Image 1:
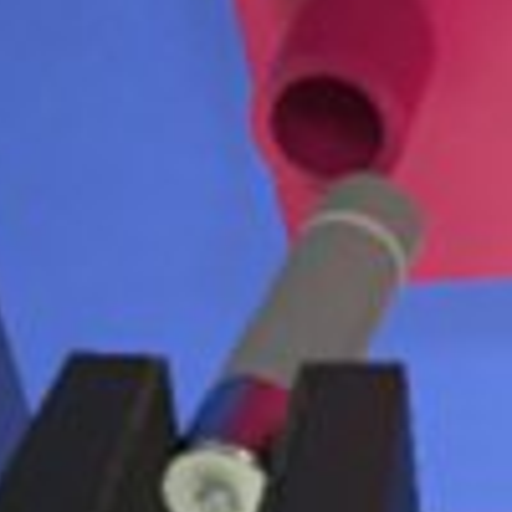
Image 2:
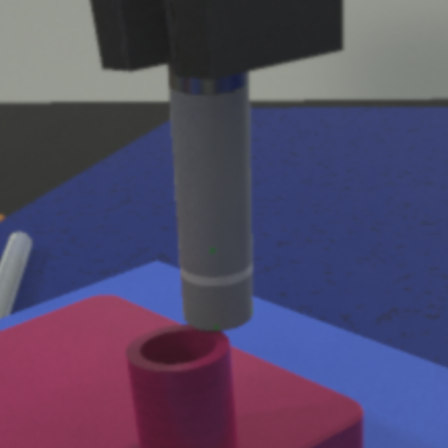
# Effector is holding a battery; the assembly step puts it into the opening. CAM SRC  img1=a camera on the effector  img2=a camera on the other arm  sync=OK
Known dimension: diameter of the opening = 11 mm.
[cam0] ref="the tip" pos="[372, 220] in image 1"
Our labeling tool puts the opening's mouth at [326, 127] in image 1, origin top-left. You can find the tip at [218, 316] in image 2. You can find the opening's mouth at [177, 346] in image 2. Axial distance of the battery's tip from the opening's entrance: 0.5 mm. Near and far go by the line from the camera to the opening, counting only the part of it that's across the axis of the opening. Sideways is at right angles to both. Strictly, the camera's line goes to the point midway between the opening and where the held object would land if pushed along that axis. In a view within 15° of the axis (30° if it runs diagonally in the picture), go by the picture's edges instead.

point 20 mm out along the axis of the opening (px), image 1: [276, 237]
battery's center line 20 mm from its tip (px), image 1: [310, 335]
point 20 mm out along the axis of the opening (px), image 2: [162, 210]
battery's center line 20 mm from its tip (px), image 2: [213, 187]
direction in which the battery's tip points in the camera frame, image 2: [0.06, 0.82, 0.57]
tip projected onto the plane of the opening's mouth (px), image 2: [218, 319]
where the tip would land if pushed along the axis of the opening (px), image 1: [373, 218]

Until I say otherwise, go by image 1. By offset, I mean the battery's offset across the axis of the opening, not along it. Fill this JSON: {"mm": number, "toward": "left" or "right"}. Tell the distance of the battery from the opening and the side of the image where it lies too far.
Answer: {"mm": 7, "toward": "right"}

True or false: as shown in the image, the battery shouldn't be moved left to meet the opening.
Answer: False

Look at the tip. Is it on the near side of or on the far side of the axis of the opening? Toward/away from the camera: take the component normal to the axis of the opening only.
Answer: far side

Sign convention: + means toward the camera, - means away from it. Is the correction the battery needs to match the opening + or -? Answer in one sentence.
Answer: The correction is +.

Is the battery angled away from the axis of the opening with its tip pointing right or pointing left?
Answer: right

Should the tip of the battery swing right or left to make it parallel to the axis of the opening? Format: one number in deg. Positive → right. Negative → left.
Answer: -4

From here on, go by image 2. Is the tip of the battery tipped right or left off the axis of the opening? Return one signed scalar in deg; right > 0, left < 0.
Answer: -2

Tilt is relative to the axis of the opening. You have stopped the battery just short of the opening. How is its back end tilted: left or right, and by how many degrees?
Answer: Right, 2°
